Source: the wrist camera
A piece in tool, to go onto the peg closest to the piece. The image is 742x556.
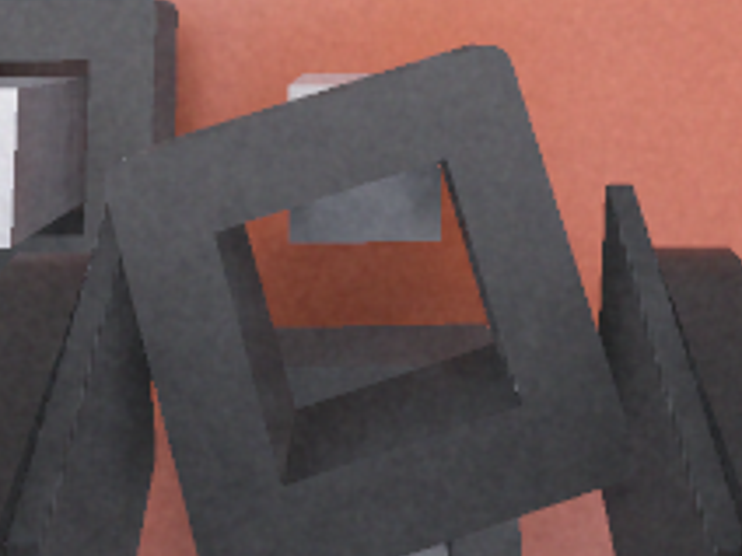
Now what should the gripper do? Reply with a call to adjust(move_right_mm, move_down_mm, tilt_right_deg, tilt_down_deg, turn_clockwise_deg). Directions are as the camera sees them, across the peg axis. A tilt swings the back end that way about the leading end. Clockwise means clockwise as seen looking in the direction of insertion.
adjust(-0.1, -6.9, 1, 0, 16)

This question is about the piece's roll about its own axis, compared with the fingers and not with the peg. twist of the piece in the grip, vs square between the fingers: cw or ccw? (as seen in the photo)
ccw

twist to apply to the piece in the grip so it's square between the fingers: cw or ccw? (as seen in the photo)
cw

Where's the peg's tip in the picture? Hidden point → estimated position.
[364, 162]

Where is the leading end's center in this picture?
[365, 271]

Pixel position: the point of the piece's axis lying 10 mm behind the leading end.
[365, 299]

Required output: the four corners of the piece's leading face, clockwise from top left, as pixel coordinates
[143, 146], [481, 39], [595, 399], [240, 519]

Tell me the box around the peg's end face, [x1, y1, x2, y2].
[288, 83, 441, 243]

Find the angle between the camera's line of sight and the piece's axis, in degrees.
9

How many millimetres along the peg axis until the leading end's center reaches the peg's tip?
Can't tell exactly when looking along the axis: about 0 to 10 mm. A look from the side would settle it.

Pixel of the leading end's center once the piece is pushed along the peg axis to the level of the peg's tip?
[365, 268]
